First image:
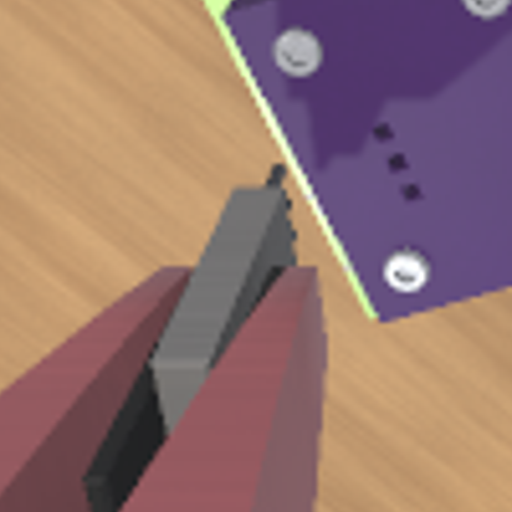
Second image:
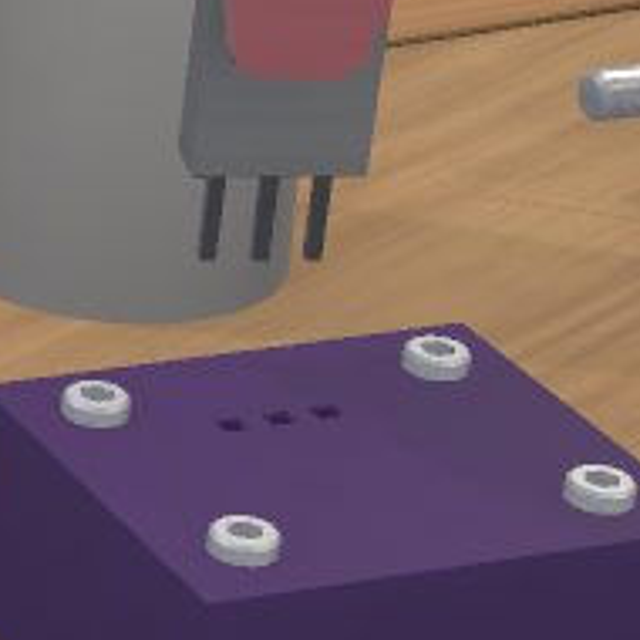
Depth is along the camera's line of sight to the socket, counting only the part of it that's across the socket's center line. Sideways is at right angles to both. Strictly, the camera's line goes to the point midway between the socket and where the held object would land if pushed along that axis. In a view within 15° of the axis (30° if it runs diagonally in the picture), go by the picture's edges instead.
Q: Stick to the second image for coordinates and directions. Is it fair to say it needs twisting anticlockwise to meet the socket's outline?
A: Yes
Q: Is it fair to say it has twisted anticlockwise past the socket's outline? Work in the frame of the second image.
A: No
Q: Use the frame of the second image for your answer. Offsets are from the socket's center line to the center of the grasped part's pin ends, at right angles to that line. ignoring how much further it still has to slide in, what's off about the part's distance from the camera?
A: it's too far
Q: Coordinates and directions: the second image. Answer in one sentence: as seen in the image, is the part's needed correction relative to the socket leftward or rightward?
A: Its needed correction is rightward.
